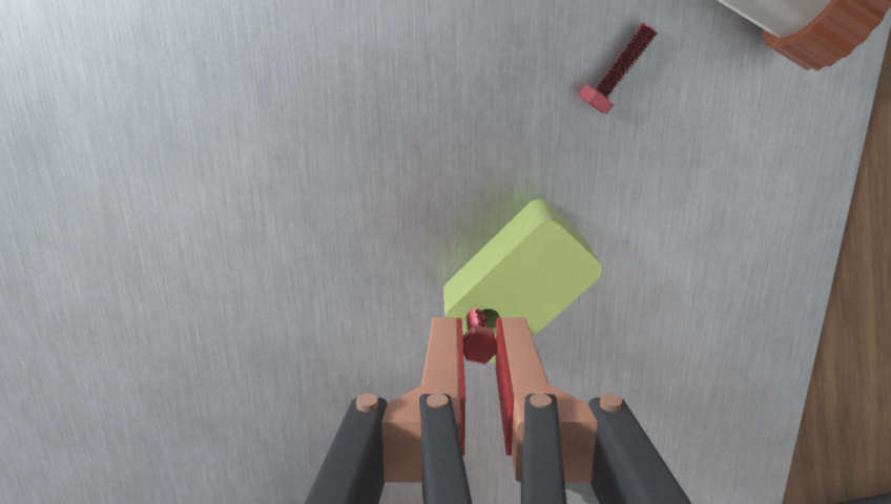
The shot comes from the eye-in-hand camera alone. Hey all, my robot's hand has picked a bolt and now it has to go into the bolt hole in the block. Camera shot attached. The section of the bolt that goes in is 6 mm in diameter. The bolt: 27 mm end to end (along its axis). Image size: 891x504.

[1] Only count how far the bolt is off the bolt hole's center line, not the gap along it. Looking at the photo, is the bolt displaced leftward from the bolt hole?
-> Yes
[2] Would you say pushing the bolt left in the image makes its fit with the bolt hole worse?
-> Yes
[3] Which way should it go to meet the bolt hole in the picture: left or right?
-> Right
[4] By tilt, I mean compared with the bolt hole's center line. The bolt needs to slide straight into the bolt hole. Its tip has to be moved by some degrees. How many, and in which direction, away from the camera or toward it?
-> 10 degrees, toward the camera.
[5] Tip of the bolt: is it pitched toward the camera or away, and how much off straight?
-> Away, 10°
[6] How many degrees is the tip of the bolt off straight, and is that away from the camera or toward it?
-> 10°, away from the camera
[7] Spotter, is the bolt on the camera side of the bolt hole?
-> Yes
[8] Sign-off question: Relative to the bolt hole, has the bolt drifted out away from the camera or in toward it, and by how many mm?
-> In toward the camera, 2 mm
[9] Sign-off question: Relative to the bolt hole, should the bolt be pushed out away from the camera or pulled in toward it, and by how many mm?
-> Out away from the camera, 2 mm
